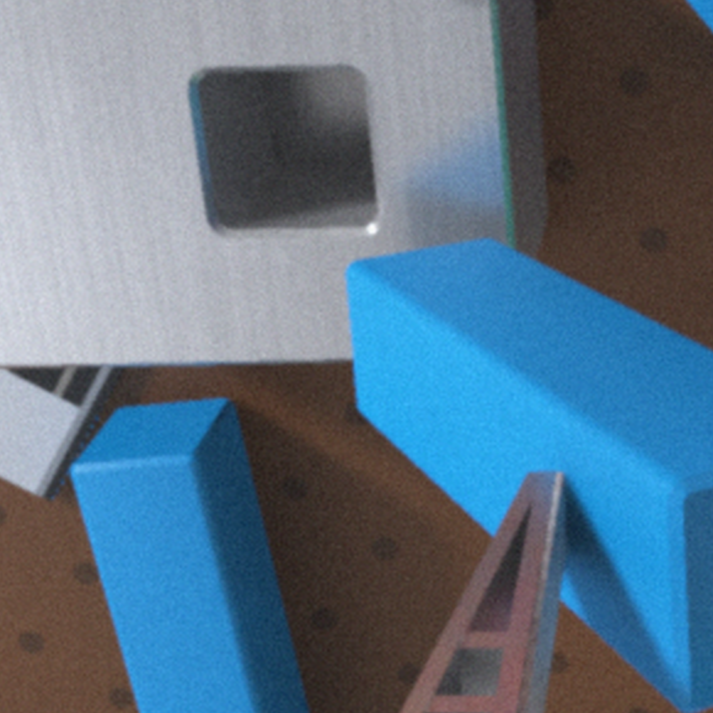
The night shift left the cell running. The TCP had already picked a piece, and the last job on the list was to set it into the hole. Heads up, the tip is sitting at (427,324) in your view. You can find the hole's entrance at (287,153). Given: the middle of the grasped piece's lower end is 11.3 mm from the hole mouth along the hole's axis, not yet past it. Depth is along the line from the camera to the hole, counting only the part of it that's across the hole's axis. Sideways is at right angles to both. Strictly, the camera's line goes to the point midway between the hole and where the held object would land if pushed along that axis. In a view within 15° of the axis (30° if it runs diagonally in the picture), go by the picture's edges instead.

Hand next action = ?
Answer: Tilt the piece's back end 21° to the left and 24° away from the viewer, pivoting on its tip. Move the piece 27.0 mm to the left and 5.8 mm toward the viewer. Then slide it straight in.

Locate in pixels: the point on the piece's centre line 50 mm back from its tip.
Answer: (598,443)

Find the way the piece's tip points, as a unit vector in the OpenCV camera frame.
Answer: [-0.51, -0.18, 0.84]

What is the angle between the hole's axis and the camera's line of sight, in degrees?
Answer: 24°

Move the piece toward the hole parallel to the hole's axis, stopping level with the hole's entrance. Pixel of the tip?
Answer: (442,289)

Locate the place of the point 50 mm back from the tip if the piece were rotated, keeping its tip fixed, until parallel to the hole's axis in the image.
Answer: (336,536)
